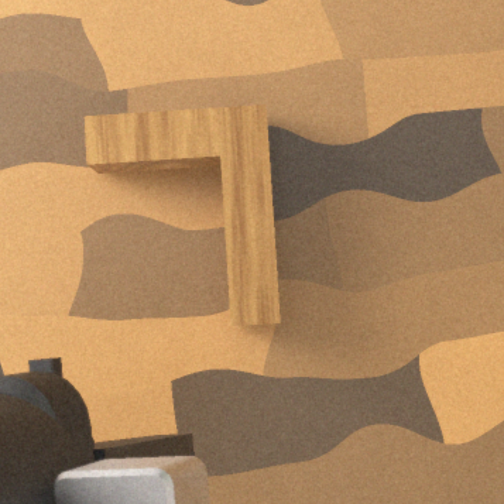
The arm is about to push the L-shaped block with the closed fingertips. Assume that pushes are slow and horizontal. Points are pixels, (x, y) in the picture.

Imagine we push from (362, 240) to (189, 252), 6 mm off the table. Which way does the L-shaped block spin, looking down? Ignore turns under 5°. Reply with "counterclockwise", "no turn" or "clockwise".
clockwise
